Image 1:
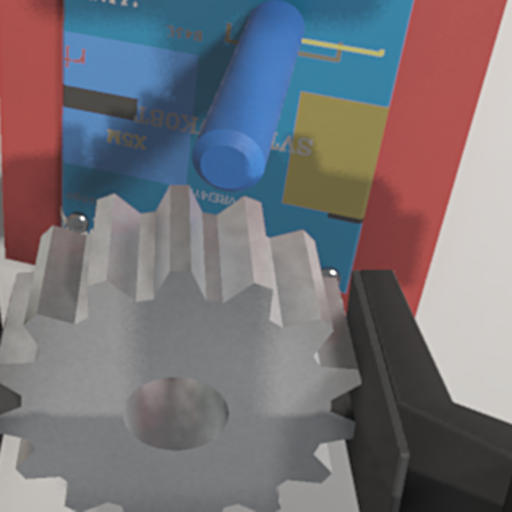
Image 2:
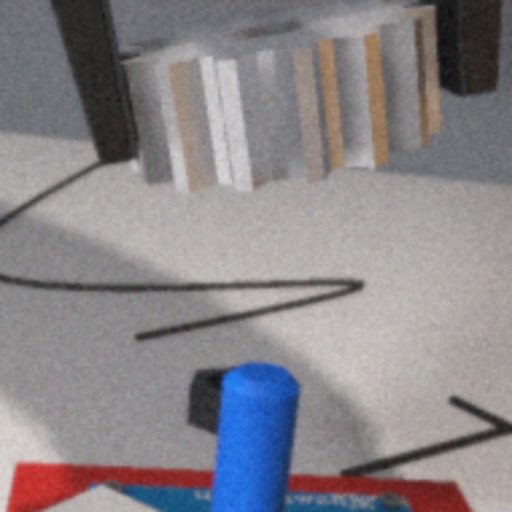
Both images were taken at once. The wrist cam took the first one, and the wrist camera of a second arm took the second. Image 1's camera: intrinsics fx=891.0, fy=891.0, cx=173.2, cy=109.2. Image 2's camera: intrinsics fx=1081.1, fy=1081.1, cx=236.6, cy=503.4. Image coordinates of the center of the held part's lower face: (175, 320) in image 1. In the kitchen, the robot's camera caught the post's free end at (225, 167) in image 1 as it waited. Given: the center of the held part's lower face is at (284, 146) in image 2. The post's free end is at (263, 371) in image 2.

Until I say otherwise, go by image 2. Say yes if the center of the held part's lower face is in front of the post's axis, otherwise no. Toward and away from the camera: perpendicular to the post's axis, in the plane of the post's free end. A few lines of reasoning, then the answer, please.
Image 2: leading end at (284, 146), post at (263, 371)
Image 1: leading end at (175, 320), post at (225, 167)
Let g be the gap along the axis, d the offset away from image 2's camera, and s the offset to the right in image 2
s ≈ -0.6 mm
In image 2 it looks 33.8 mm out along the axis: 0.93 g + 0.36 d = 33.8
In image 1 it looks 22.6 mm out along the axis: 0.58 g + 0.82 d + 0.02 s = 22.6
Solving: g = 35.3 mm, d = 2.6 mm
Answer: No

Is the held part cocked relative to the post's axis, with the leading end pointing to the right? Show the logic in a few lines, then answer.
Leading end at (284, 146)
10 mm back along its center line: (276, 76)
If it were straight, that would be at (292, 76)
The difference has a component of 16.3 px to the left
At about 6.85 px/mm, that's 16.3 / 6.85 = 2.4 mm
Its tail end leans asin(2.4 / 10) = 14° that way, so its leading end points to the right
Answer: Yes

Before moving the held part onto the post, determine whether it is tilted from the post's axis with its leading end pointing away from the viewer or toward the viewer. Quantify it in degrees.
3° away
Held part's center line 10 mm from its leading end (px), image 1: (175, 375)
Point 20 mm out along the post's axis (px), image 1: (199, 238)
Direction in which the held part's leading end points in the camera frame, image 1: [0.00, -0.50, 0.86]
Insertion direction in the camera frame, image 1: [0.24, -0.49, 0.84]
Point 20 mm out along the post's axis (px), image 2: (277, 251)
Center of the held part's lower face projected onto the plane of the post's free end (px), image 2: (260, 365)
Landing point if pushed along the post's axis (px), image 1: (224, 181)

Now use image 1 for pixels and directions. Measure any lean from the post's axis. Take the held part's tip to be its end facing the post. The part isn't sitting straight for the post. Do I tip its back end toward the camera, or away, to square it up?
Away

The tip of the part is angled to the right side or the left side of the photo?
It is angled to the left side.

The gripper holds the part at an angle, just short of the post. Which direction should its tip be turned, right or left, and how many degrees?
Right, 14 degrees
